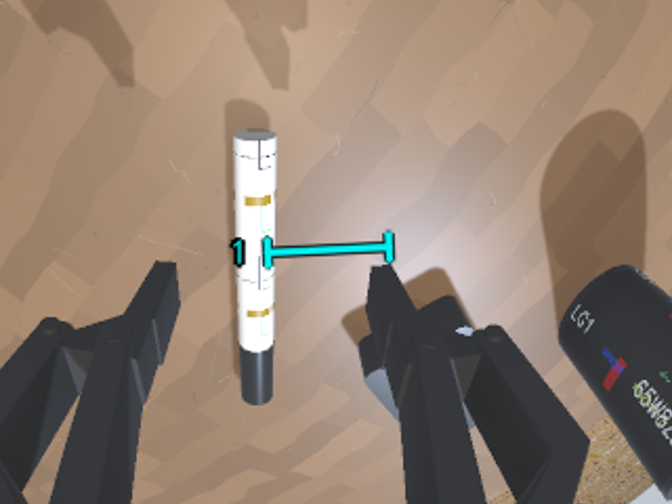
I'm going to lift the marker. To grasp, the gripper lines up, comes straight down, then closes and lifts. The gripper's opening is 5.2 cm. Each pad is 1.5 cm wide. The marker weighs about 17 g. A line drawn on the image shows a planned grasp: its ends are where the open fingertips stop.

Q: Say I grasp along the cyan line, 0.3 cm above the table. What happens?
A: A finger hits the marker on the way in.
